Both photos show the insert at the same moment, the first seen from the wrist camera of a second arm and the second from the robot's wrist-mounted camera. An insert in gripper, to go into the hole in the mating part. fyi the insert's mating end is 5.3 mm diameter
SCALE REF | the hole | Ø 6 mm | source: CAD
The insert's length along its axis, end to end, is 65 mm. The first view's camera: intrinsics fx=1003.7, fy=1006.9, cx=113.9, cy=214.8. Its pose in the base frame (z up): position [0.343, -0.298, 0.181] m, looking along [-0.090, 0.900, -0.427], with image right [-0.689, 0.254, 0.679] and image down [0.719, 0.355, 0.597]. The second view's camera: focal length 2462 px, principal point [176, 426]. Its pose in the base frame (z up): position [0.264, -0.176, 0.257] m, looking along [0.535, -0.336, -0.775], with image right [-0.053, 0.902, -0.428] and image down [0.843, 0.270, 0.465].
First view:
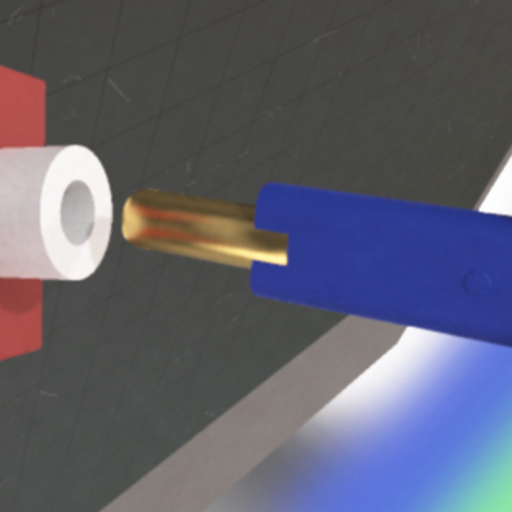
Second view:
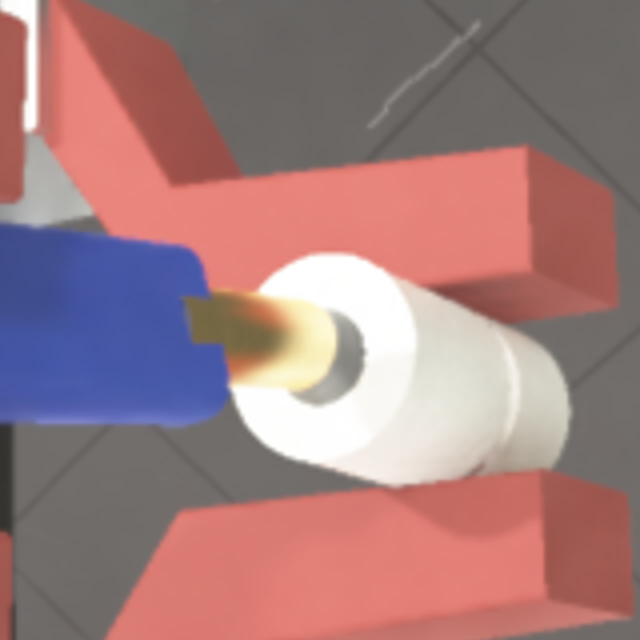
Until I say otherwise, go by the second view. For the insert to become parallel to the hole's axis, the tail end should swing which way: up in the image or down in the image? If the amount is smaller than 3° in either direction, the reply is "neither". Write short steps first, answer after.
Leading end at [299, 343]
20 mm back along its center line: [99, 328]
If it were straight, that would be at [106, 270]
The difference has a component of 56.8 px down in the image
At about 20.2 px/mm, that's 56.8 / 20.2 = 2.8 mm
Its tail end leans asin(2.8 / 20) = 8° that way, so its leading end points up in the image
Answer: up
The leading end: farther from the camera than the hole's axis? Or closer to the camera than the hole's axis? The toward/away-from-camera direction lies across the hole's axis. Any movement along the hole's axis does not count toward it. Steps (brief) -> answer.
The second view: leading end at [299, 343], hole at [321, 356]
The first view: leading end at [135, 216], hole at [78, 212]
Let g be the gap along the axis, d the offset away from the second view's camera, and s the offset downward in the second view
s ≈ -0.3 mm
In the second view it looks 1.4 mm out along the axis: 0.5 g + 0.86 d = 1.4
In the first view it looks 5.1 mm out along the axis: 0.85 g - 0.48 d - 0.24 s = 5.1
Solving: g = 5.1 mm, d = -1.4 mm
Answer: closer
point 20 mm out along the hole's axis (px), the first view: [288, 213]
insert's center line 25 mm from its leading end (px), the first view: [415, 264]
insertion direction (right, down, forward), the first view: [-0.87, 0.00, 0.50]
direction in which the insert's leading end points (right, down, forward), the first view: [-0.84, -0.14, 0.52]
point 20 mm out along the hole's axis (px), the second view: [137, 288]
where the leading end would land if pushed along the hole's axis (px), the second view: [342, 359]
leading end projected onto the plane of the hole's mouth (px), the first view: [86, 216]
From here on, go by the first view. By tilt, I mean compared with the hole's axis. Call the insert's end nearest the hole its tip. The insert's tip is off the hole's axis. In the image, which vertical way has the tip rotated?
Up
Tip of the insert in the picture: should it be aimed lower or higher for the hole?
lower
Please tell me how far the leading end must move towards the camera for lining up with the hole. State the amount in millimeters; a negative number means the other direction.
1.4
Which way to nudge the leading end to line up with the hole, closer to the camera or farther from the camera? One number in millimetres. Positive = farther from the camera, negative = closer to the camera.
-1.4
